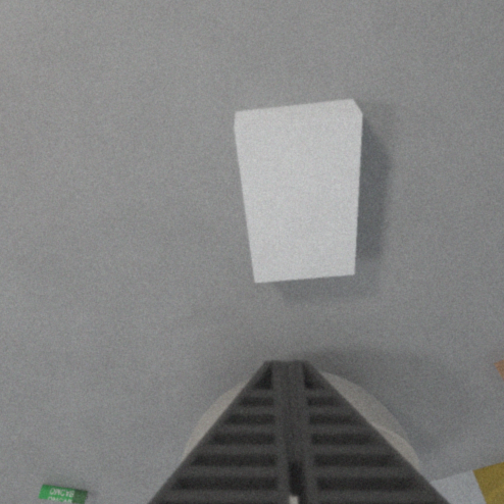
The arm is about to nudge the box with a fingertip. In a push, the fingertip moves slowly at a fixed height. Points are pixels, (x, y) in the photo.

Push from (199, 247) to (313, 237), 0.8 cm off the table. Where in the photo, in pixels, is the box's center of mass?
(299, 199)

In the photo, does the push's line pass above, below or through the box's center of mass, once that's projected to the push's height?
Below it

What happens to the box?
It slides, and turns counterclockwise by about 45° (seen from above).
